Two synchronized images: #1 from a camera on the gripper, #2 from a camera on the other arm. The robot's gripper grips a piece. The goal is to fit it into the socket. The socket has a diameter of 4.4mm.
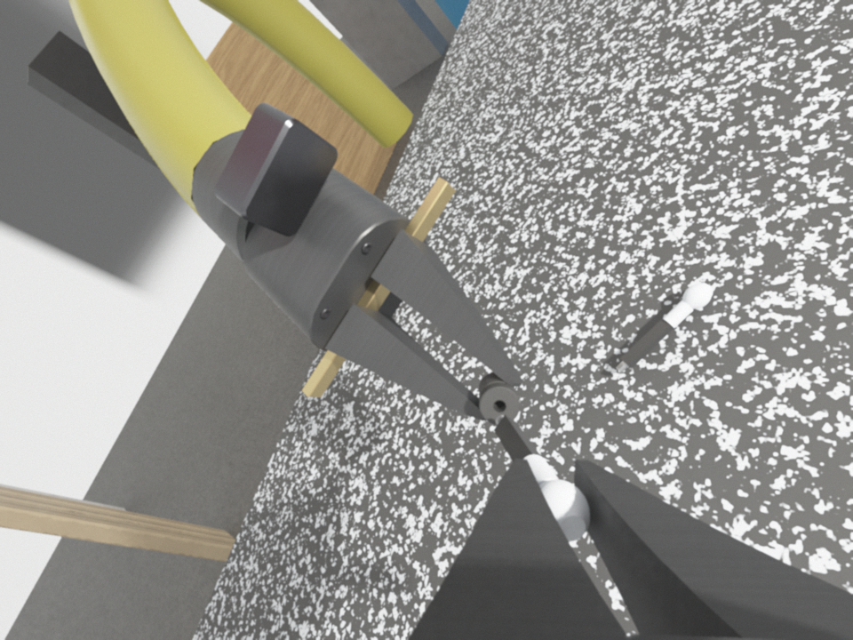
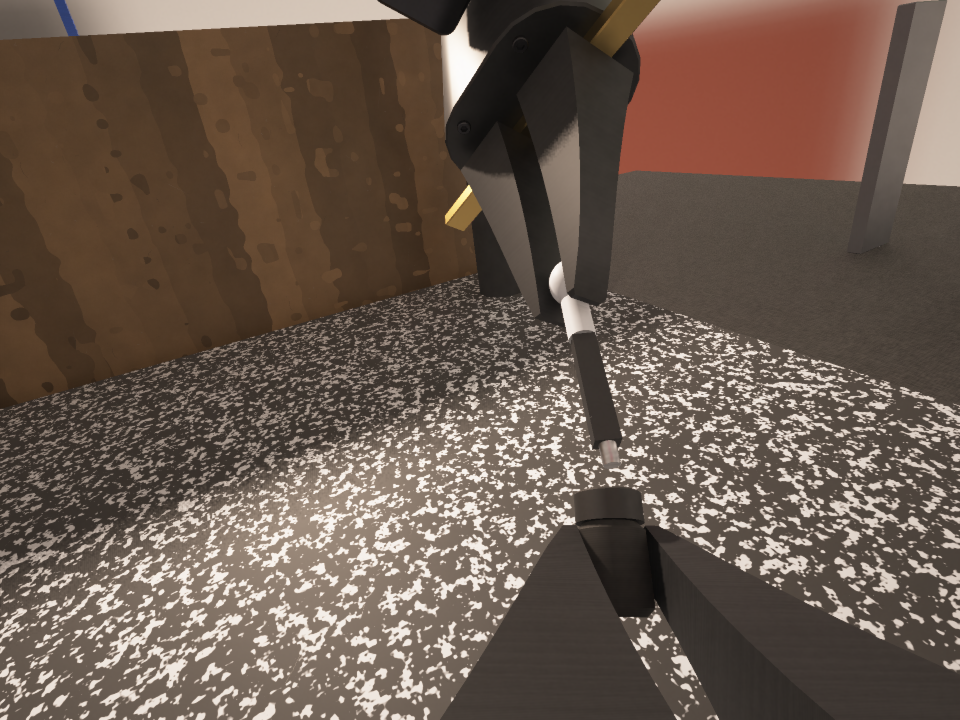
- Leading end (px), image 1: [501, 420]
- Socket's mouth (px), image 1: [499, 406]
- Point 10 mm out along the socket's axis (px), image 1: [501, 415]
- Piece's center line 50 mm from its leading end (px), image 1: [550, 495]
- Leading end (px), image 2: [612, 465]
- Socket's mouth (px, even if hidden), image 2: [606, 493]
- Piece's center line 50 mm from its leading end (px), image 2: [573, 299]
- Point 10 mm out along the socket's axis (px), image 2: [602, 448]
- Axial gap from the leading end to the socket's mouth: 0.0067 m
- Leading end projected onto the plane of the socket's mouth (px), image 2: [615, 495]
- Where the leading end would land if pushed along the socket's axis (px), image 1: [500, 414]

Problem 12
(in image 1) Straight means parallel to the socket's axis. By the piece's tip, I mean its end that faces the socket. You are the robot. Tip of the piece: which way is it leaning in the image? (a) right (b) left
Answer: b

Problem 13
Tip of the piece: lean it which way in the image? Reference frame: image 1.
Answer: Right

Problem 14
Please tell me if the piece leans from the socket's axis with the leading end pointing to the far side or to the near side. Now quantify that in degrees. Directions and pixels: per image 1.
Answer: Near side, 1.9 degrees
